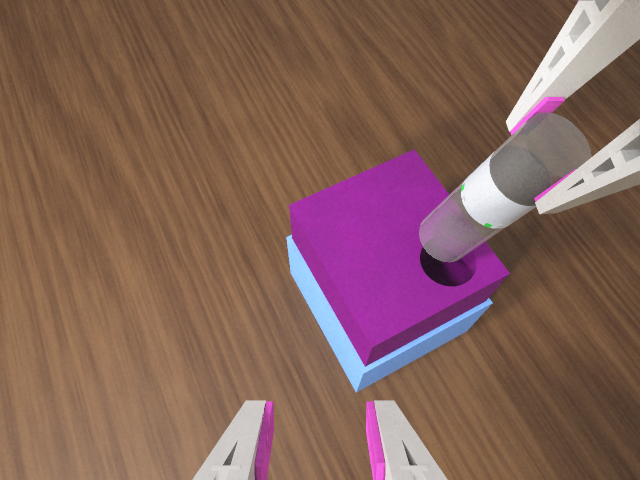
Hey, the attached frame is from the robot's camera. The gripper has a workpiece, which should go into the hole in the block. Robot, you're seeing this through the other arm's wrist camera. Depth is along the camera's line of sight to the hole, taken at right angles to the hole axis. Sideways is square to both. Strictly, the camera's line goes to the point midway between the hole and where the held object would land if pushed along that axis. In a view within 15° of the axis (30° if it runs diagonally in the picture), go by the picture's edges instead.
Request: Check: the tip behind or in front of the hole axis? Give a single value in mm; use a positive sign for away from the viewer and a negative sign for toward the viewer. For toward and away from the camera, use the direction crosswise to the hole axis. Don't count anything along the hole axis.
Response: +3.0

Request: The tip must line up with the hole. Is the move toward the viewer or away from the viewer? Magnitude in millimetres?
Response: toward, 3.0 mm

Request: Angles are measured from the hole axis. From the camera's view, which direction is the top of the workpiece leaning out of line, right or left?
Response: Right

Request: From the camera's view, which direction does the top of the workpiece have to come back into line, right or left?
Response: Left

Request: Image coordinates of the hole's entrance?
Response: (448, 260)

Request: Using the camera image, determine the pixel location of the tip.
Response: (442, 238)

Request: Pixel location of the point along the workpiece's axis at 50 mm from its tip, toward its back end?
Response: (506, 186)

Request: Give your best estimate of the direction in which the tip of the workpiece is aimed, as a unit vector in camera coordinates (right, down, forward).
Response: [-0.24, 0.38, 0.89]

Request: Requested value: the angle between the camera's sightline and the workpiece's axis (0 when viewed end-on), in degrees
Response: 36 degrees

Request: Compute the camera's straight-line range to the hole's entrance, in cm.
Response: 23.9 cm

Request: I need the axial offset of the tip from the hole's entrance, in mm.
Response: 10.8 mm

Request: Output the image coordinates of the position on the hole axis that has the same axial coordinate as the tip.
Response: (453, 250)

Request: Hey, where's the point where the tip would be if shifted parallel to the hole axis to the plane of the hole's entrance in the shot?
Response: (437, 248)
